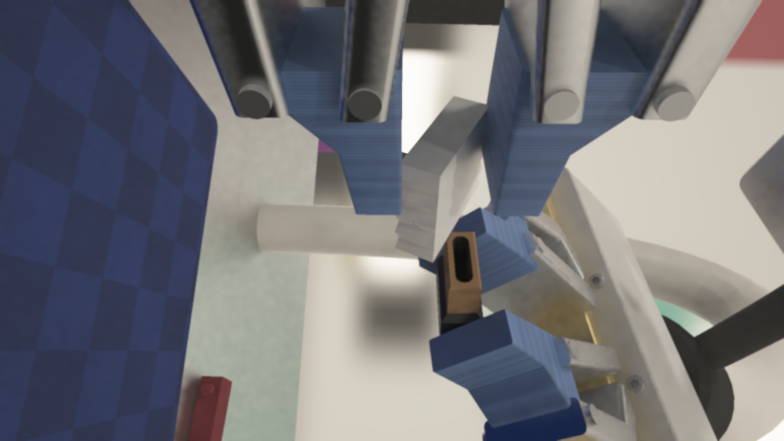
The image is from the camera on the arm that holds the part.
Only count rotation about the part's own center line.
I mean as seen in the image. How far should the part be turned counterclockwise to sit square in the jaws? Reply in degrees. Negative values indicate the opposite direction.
26

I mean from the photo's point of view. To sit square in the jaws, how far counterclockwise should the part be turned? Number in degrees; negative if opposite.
26

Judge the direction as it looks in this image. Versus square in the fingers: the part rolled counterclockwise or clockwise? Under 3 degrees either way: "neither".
clockwise

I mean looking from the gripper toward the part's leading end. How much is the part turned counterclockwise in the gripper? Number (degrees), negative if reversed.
-26
